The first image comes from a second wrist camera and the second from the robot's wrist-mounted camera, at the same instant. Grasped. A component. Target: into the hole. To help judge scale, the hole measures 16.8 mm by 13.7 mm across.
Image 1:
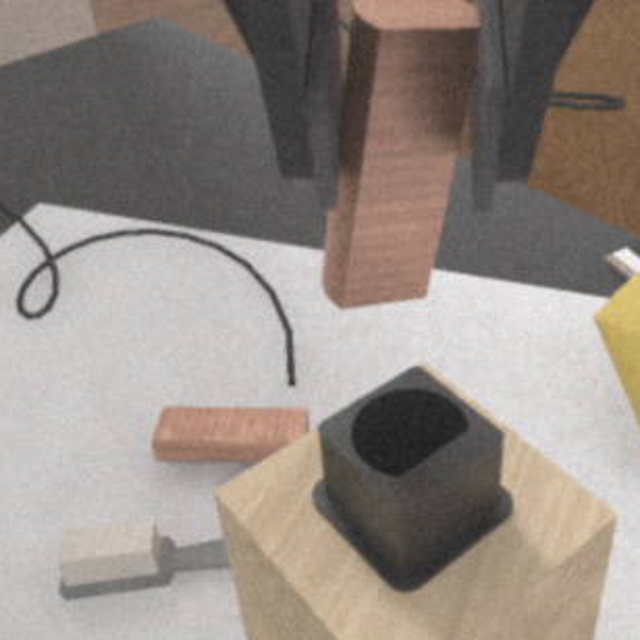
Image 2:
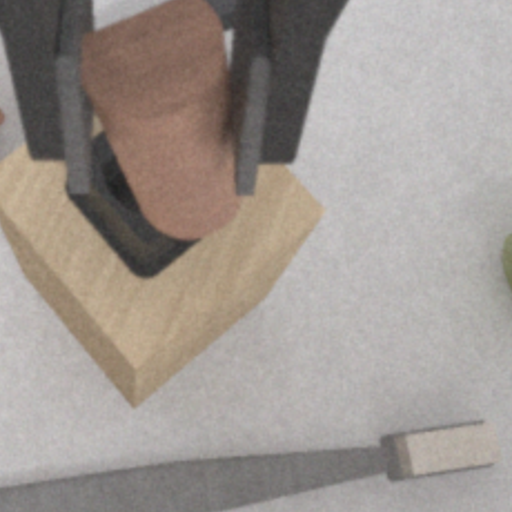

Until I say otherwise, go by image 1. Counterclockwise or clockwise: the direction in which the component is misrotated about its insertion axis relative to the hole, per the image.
clockwise
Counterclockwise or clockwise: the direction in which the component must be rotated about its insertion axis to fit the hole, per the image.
counterclockwise
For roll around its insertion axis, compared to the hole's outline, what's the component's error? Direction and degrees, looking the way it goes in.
Clockwise 19.6°
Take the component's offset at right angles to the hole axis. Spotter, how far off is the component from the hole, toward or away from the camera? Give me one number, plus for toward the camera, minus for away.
-10.1 mm
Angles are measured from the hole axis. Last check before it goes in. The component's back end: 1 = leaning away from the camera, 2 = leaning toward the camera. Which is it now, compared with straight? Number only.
2
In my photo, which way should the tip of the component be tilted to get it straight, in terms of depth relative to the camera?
Toward the camera
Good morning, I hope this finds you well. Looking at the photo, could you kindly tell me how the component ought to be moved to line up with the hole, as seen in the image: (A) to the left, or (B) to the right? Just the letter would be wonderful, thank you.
B
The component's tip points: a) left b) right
a
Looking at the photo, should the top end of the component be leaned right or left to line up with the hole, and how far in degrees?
Left, 9.3°
